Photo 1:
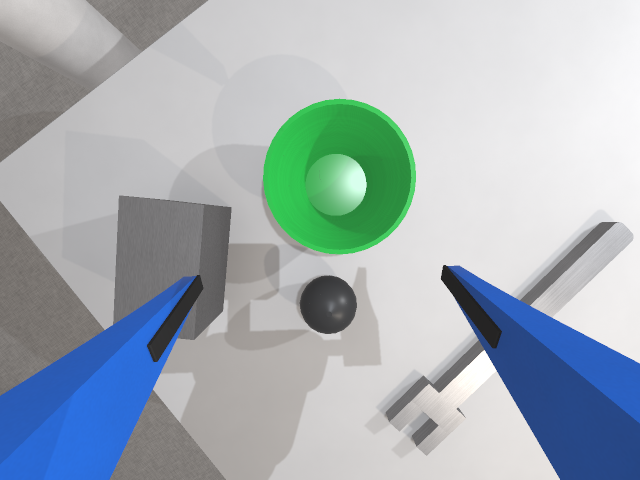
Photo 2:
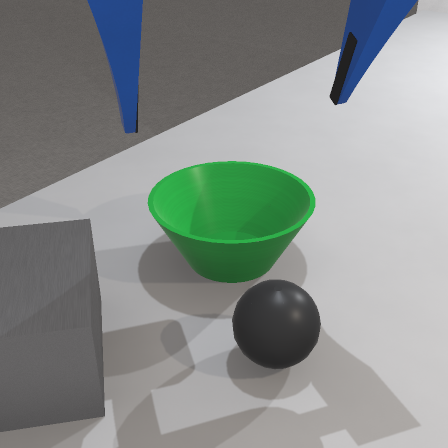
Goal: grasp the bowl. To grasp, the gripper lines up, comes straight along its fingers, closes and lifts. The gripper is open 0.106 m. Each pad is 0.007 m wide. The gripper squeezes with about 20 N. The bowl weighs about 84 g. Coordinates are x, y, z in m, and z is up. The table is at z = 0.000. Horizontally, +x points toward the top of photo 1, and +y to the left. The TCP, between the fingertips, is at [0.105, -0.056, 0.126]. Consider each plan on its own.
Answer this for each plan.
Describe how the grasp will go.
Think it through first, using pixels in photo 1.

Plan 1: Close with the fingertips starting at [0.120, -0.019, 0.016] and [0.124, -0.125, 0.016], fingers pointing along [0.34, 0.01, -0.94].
Open fingertips: [276, 228] and [403, 223]
Their height above the table: 0.016 m
Way in: clear.
The fingers overlap it by 0.034 m from their tips.
They only catch its edge, so the first finger pushes it aside.
Answer: A finger catches its edge, and pushes it aside.

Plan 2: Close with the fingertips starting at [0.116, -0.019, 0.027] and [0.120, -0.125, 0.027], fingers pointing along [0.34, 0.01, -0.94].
Open fingertips: [273, 234] and [406, 229]
Their height above the table: 0.027 m
Way in: clear.
The fingers overlap it by 0.022 m from their tips.
They meet a corner or a slope.
That's too steep for friction to hold.
Answer: It slips out as the fingers close.
